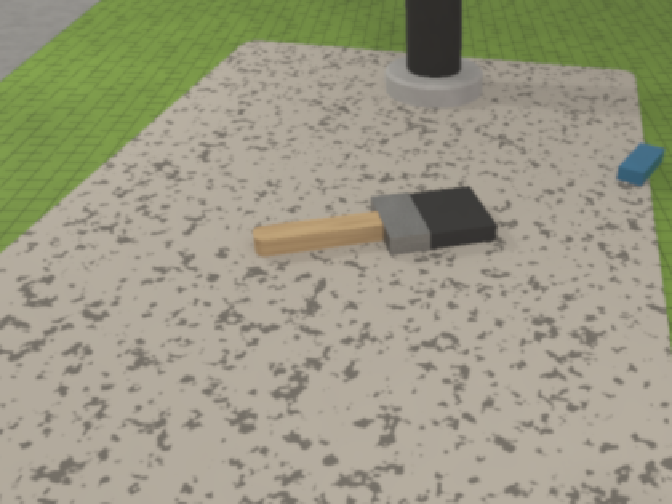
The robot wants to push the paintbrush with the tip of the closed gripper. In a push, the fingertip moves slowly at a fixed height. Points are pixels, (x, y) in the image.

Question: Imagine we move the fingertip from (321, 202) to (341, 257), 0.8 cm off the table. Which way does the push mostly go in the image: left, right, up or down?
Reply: down

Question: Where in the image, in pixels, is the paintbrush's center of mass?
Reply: (395, 223)

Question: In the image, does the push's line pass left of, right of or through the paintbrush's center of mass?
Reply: Left of it

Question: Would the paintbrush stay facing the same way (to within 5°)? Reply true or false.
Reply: false
